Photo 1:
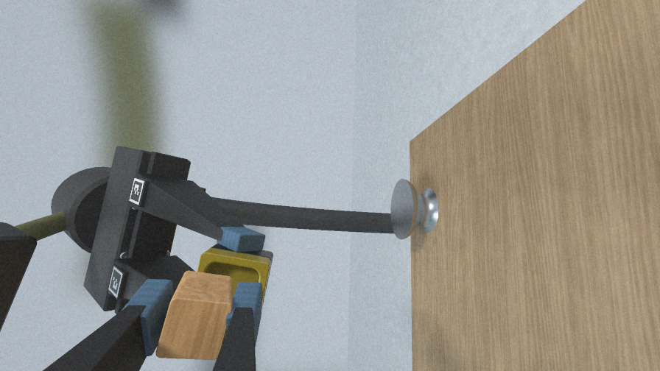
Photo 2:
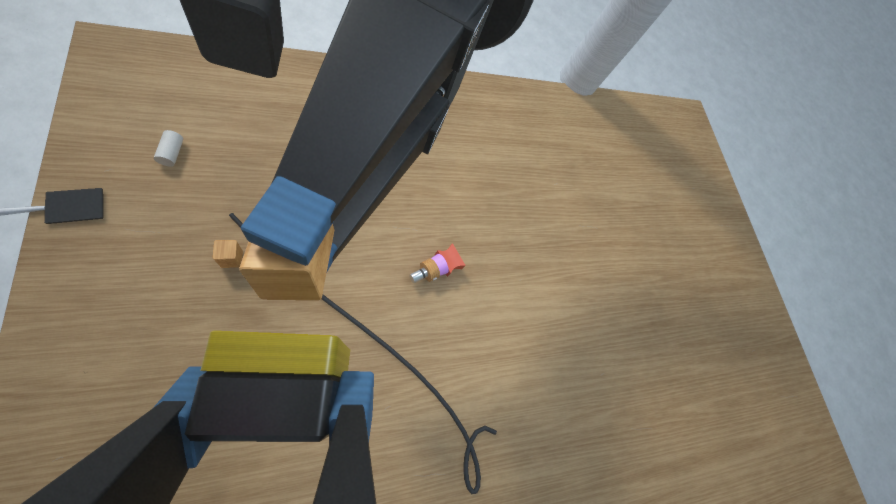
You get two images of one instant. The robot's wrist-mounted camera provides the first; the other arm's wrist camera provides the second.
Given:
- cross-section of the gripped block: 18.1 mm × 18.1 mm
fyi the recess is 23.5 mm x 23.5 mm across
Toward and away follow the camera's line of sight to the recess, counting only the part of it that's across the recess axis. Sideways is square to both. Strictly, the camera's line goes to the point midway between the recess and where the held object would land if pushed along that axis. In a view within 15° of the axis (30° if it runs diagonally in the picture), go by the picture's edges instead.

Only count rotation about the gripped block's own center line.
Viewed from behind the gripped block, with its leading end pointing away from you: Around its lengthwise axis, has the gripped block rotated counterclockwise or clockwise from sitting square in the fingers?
clockwise

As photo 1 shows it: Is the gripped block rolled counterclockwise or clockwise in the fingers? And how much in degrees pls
11° clockwise

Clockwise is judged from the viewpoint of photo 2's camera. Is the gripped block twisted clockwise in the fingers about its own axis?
no

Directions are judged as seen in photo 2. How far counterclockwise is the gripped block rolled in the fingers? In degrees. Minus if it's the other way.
11
